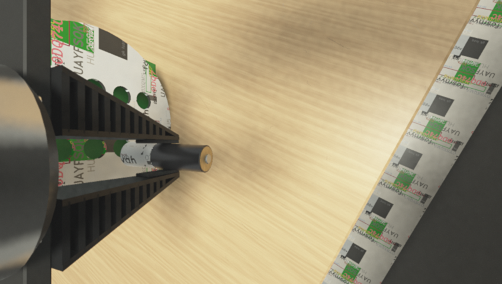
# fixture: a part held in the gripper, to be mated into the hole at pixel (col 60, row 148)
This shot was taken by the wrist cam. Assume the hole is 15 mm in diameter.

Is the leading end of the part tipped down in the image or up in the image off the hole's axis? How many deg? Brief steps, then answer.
Leading end at (130, 153)
50 mm back along its center line: (206, 158)
If it were straight, that would be at (203, 153)
The difference has a component of 5.2 px down in the image
At about 1.97 px/mm, that's 5.2 / 1.97 = 2.6 mm
Its rear end leans asin(2.6 / 50) = 3° that way, so its leading end points up in the image
=> up, 3°
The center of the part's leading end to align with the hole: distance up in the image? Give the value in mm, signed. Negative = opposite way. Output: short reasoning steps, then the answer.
Leading end at (130, 153), hole at (60, 148)
Gap along the axis ≈ 40.2 mm
Pushed straight in, it lands at (86, 153)
Its miss has a component of 5.1 px down in the image
Scale that way ≈ 1.6 px/mm
Offset = 5.1 / 1.6 = 3.2 mm
=> 3.2
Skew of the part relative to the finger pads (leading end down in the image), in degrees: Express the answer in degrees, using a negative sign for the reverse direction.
-3
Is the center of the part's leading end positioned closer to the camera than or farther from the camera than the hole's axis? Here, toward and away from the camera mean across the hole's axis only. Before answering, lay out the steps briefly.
Leading end at (130, 153), hole at (60, 148)
Gap along the axis ≈ 40.2 mm
Pushed straight in, it lands at (86, 153)
Its miss has a component of 25.5 px farther from the camera
Scale that way ≈ 1.82 px/mm
Offset = 25.5 / 1.82 = 14.0 mm
=> farther
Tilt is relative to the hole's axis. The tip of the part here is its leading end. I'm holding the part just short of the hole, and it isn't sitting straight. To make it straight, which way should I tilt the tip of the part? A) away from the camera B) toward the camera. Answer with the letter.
A
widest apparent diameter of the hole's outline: 30 px
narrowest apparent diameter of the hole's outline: 25 px
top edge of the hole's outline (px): (60, 136)
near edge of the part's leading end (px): (119, 154)
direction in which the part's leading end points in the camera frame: [-0.95, -0.03, 0.30]
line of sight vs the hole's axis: 27°
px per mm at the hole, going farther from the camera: 2.0
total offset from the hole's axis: 14.4 mm
